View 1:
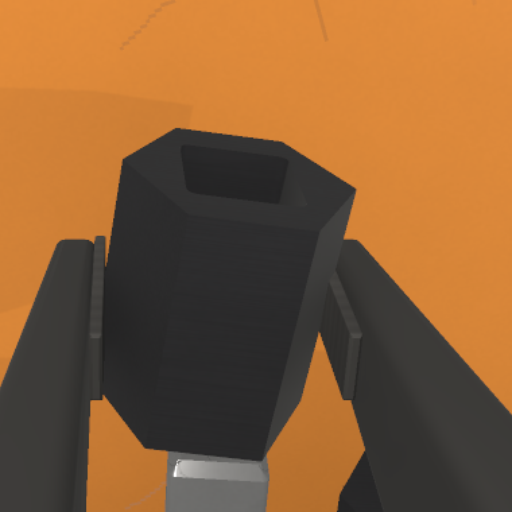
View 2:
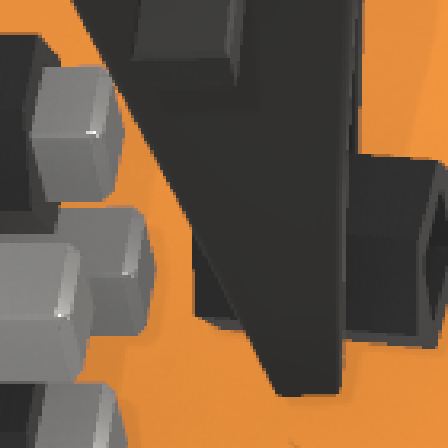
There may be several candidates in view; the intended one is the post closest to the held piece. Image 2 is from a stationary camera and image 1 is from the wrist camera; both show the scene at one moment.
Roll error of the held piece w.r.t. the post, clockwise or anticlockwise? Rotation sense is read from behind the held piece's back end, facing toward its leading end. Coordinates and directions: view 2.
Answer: Anticlockwise
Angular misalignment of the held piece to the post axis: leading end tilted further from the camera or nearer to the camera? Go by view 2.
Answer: Further
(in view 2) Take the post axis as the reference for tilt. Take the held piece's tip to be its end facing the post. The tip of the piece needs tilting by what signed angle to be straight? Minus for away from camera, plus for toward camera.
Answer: +4.1°
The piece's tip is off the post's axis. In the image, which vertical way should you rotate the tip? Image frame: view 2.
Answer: Down
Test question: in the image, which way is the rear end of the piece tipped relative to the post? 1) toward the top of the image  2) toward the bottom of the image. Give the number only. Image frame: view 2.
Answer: 2
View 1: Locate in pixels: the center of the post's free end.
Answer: (218, 435)
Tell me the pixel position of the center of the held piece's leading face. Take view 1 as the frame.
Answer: (195, 390)
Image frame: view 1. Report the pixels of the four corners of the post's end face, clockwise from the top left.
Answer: (177, 406), (255, 410), (261, 466), (177, 461)
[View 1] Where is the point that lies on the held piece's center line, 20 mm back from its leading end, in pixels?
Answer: (224, 251)
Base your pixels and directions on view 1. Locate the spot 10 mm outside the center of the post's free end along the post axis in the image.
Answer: (222, 372)
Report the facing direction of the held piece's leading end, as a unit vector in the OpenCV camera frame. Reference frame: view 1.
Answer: [-0.14, 0.92, 0.37]
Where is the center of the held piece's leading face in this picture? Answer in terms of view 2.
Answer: (215, 235)
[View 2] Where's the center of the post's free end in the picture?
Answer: (146, 271)
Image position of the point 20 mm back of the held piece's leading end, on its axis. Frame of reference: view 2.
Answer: (362, 248)
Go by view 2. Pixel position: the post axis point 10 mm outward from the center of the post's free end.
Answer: (220, 270)
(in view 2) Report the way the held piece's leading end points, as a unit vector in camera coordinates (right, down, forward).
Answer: [-0.98, -0.09, 0.19]
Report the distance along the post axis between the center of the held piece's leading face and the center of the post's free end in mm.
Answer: 9 mm
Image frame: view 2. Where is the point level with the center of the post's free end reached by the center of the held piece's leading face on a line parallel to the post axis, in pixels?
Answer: (145, 236)
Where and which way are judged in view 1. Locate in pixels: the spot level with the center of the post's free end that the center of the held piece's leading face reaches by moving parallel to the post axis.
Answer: (191, 449)
